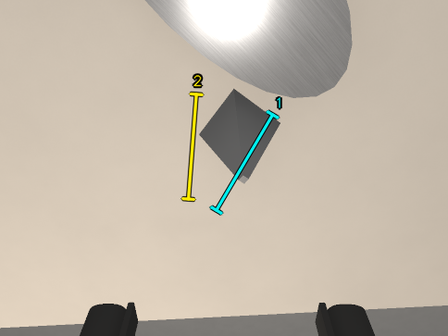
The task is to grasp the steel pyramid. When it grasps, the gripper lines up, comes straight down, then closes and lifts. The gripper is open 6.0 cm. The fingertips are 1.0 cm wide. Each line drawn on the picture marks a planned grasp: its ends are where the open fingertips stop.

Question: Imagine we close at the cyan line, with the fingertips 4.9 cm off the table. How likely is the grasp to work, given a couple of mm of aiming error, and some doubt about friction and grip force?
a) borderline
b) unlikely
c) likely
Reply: c
